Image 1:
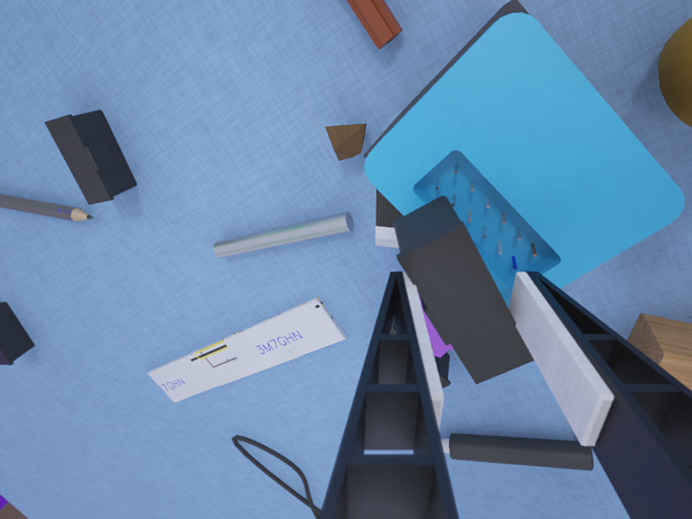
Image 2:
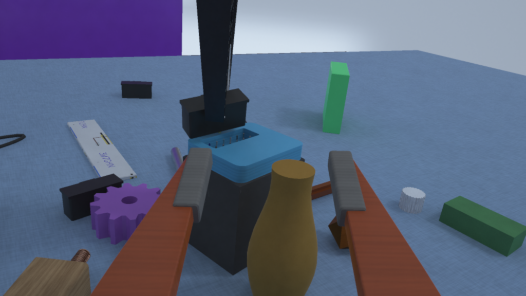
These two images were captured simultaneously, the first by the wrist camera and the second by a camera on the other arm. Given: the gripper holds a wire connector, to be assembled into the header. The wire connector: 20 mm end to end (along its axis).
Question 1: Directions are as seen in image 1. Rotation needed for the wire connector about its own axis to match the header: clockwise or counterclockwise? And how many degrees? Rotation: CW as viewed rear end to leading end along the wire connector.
Counterclockwise, 17°
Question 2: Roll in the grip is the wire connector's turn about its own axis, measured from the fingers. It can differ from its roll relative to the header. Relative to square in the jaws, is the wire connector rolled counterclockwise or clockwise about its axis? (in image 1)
Counterclockwise
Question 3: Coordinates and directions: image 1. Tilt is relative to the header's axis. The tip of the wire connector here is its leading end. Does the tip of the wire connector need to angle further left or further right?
Further right
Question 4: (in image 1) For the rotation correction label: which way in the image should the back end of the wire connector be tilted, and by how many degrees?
Left, 15°
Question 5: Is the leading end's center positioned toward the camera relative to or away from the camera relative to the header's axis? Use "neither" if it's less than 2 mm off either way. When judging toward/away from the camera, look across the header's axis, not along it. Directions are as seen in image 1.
Away
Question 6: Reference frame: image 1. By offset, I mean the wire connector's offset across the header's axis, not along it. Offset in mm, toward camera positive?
-10.7 mm
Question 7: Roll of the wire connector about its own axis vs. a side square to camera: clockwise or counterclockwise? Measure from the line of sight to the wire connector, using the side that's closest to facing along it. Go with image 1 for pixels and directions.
Counterclockwise
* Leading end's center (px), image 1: (451, 267)
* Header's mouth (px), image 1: (486, 224)
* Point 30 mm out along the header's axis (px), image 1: (488, 286)
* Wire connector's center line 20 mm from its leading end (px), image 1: (470, 312)
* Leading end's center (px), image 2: (214, 126)
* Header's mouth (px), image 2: (230, 137)
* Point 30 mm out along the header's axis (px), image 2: (233, 91)
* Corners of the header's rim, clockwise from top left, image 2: (198, 140), (243, 127), (260, 134), (215, 148)
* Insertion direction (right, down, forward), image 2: [-0.09, 0.92, 0.39]
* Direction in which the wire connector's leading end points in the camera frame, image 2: [-0.09, 0.79, 0.61]
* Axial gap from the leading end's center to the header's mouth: 4.0 mm
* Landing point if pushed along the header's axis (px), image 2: (214, 132)
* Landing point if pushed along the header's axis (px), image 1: (452, 260)
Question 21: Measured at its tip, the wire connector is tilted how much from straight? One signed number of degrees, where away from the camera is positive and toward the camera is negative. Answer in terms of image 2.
+15°
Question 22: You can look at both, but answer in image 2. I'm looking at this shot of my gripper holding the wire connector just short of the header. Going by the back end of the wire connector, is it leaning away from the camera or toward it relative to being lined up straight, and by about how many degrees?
Toward the camera, 15°
